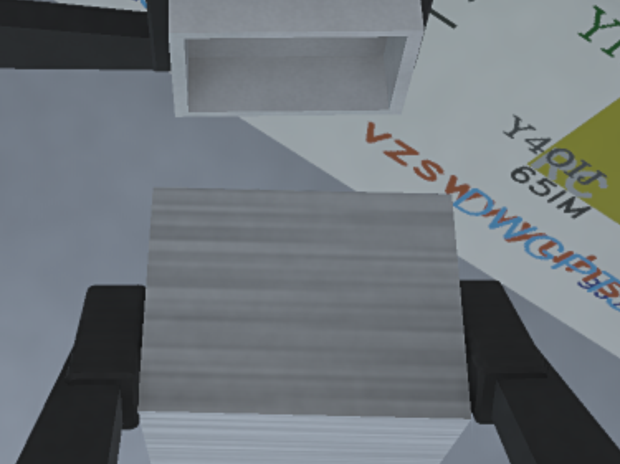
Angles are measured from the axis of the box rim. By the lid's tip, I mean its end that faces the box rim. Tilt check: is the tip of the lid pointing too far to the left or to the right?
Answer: right
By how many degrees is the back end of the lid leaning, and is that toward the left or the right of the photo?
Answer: 2.3°, toward the left.
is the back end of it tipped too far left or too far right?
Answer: left
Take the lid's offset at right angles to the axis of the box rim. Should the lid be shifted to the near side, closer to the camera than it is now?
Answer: Yes
